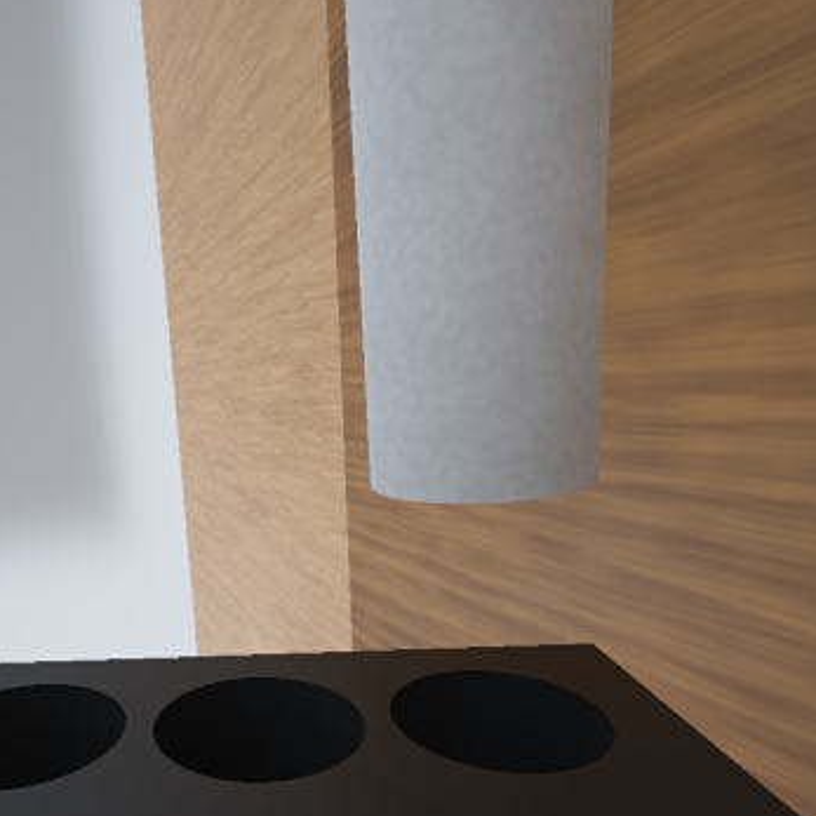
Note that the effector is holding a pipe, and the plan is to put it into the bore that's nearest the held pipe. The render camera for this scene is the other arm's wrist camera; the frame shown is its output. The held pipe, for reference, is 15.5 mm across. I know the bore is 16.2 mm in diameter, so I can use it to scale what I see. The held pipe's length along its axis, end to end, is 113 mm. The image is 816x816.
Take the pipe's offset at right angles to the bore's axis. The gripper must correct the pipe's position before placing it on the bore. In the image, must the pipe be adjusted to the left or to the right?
To the right
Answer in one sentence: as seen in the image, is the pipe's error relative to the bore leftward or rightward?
Its error is leftward.
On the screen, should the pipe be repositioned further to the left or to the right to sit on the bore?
It should be repositioned further to the right.
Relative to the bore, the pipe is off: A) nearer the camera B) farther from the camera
B
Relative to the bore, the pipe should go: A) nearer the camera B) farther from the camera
A
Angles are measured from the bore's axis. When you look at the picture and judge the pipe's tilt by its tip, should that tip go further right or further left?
The tip should go further left.
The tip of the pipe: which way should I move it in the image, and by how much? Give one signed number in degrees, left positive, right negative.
3.8°
